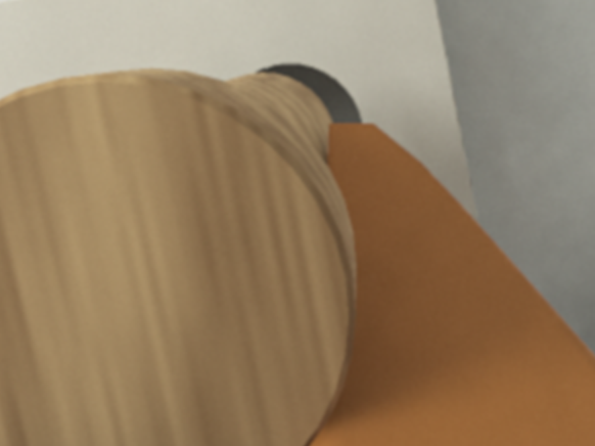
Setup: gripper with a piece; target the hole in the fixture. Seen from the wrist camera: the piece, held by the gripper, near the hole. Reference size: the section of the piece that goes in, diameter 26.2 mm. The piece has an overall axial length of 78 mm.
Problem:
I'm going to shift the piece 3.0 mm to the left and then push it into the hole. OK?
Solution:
No. That move goes the wrong way. Move the piece 3.0 mm to the right. Then guide it straight in.
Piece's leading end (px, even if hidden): [265, 144]
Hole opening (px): [290, 137]
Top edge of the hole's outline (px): [289, 63]
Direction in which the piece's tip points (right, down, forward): [0.00, -0.12, 0.99]
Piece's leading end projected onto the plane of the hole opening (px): [275, 133]
